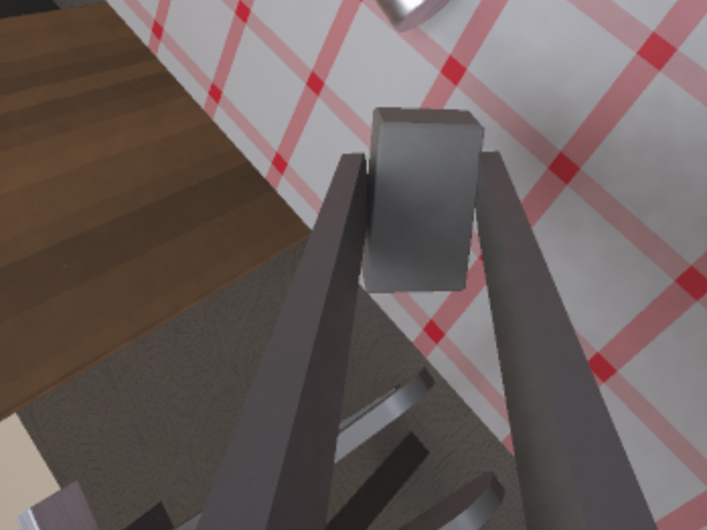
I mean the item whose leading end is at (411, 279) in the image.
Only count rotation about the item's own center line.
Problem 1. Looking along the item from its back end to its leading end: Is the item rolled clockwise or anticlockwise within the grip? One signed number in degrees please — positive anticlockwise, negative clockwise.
11
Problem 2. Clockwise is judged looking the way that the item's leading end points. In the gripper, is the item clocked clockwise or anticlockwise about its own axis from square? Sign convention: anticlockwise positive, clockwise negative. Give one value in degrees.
11
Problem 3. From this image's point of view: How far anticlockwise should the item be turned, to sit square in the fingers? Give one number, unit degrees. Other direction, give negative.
-11
